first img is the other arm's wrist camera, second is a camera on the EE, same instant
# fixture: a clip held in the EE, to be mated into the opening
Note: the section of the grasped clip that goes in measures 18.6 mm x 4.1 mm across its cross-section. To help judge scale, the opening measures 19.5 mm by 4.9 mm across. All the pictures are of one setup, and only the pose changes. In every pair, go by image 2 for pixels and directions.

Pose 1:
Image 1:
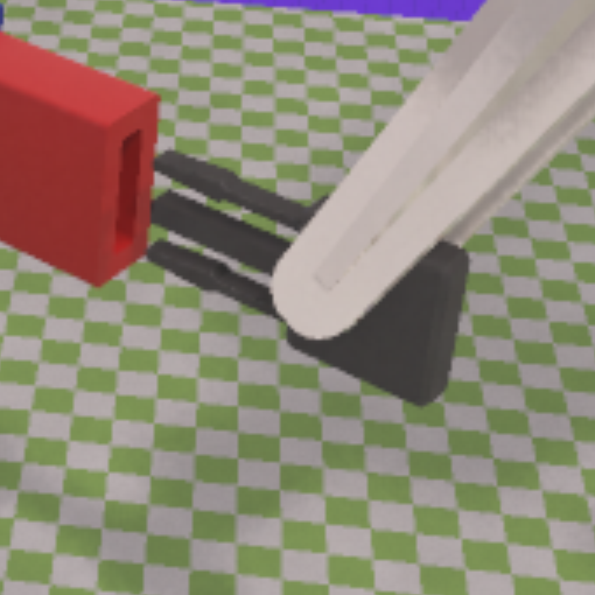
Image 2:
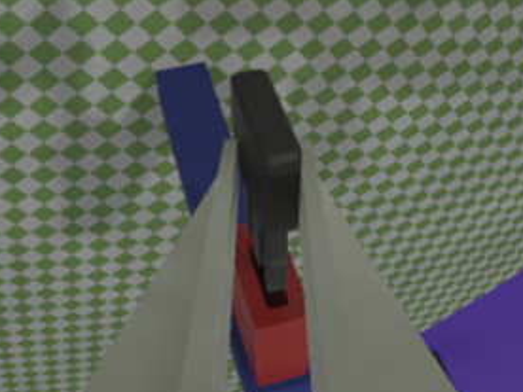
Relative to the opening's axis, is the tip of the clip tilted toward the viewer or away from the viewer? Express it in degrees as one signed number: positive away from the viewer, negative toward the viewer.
0
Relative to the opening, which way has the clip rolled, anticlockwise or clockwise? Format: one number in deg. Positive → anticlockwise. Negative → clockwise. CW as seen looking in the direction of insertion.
0
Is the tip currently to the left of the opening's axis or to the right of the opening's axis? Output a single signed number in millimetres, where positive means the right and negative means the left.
0.0
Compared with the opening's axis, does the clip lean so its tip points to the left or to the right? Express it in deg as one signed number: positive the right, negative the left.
0
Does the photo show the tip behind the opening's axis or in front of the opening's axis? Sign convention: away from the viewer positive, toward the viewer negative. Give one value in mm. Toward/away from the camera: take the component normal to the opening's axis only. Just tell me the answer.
0.0
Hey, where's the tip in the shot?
[266, 258]
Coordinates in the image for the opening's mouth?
[266, 270]
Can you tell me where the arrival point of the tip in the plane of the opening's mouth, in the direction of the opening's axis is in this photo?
[266, 270]
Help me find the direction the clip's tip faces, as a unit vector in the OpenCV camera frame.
[-0.03, 0.77, 0.63]

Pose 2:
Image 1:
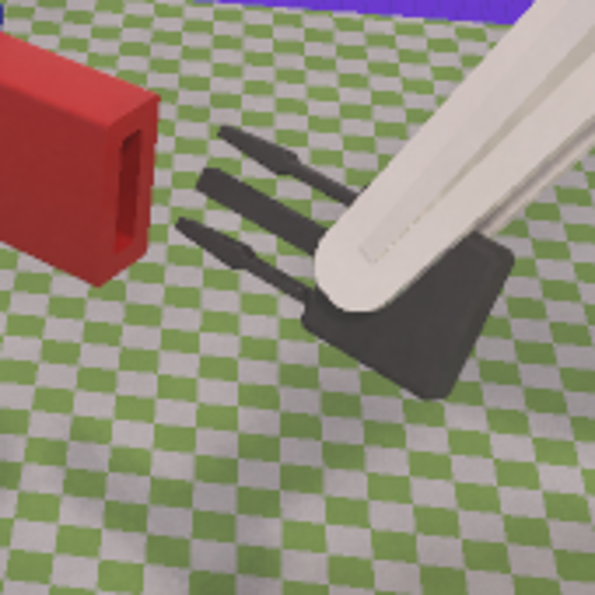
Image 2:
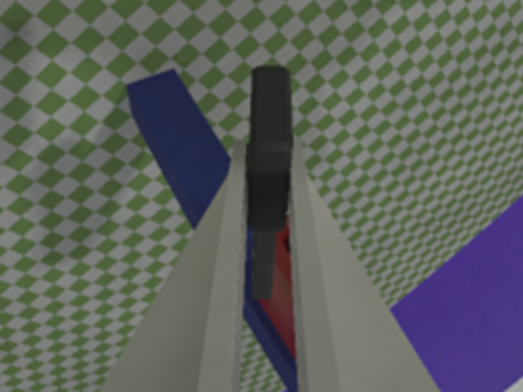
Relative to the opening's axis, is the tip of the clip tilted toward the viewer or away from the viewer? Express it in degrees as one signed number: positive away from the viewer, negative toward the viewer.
-6
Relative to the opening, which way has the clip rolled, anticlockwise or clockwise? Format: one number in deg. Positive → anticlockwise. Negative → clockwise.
-28
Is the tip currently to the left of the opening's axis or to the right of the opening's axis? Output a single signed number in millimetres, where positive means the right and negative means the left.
-9.8
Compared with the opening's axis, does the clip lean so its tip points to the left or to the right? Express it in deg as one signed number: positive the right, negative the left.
-2
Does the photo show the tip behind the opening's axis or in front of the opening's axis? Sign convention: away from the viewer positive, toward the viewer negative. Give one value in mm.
-5.3
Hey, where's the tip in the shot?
[261, 267]
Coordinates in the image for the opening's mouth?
[307, 261]
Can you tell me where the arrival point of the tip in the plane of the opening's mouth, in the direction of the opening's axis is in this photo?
[261, 280]
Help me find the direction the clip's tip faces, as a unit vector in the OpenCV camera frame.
[-0.07, 0.83, 0.55]
